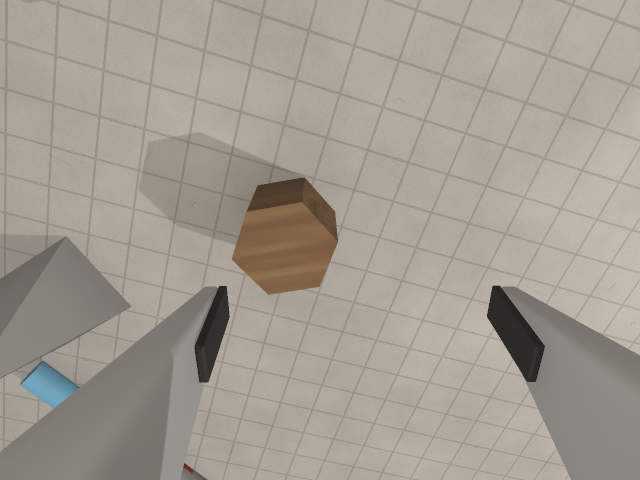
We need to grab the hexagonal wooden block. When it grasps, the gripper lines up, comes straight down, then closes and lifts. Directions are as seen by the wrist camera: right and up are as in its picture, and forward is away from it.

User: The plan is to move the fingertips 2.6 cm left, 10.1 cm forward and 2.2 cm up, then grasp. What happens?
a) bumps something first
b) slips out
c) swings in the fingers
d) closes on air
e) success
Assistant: e
